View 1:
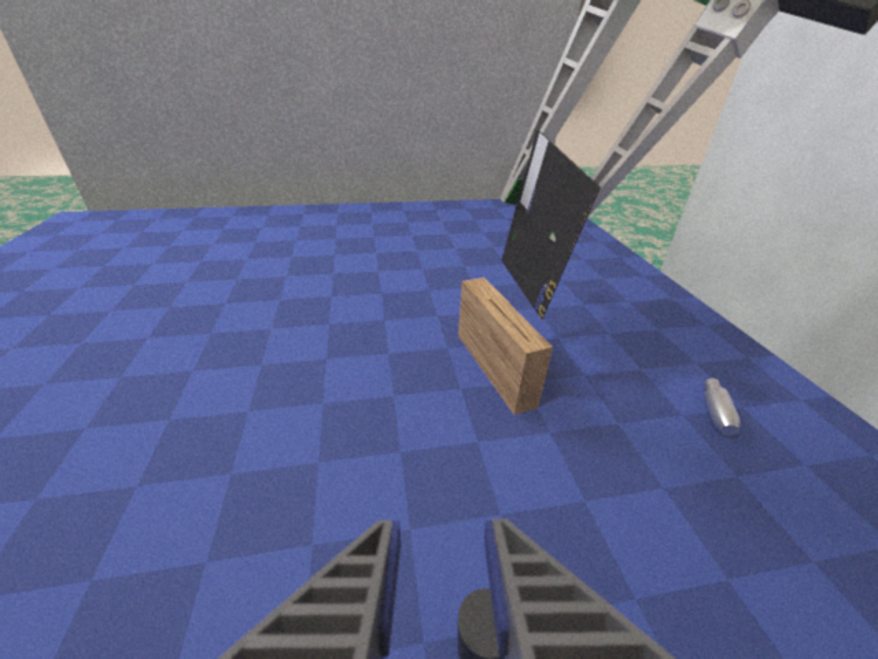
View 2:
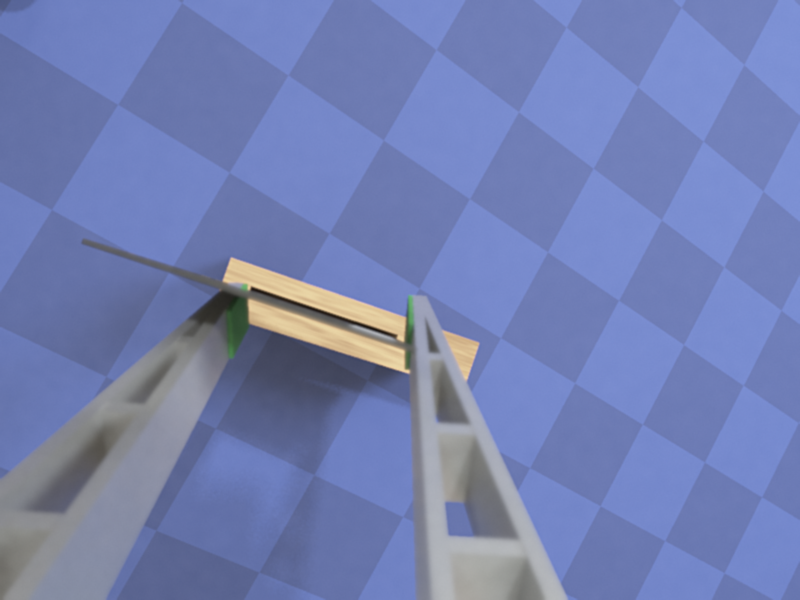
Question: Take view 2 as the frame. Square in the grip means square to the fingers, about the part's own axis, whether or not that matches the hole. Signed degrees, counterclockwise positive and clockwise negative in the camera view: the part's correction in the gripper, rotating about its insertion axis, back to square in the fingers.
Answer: 14°
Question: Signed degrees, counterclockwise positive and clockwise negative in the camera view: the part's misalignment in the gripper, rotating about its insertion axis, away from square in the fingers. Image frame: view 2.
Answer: -14°
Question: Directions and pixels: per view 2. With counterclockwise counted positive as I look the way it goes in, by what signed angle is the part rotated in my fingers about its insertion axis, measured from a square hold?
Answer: -14°
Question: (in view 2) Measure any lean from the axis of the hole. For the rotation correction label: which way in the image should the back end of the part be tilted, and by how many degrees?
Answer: Right, 14°
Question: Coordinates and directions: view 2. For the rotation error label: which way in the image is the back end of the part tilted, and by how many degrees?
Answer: Left, 14°
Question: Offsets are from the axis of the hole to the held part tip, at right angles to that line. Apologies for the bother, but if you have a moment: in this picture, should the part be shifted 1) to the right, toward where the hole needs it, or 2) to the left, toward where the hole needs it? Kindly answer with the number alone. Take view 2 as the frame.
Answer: 1
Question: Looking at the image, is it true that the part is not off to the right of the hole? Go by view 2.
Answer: Yes
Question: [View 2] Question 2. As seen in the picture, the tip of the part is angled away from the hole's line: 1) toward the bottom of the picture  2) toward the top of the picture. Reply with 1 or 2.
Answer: 1
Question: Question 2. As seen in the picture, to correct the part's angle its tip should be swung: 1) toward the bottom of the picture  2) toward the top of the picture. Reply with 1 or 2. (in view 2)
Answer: 2
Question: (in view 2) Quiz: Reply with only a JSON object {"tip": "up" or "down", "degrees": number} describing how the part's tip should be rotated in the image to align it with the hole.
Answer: {"tip": "up", "degrees": 7}
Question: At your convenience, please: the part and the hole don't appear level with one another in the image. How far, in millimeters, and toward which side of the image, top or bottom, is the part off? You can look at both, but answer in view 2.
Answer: Toward the top, 3 mm
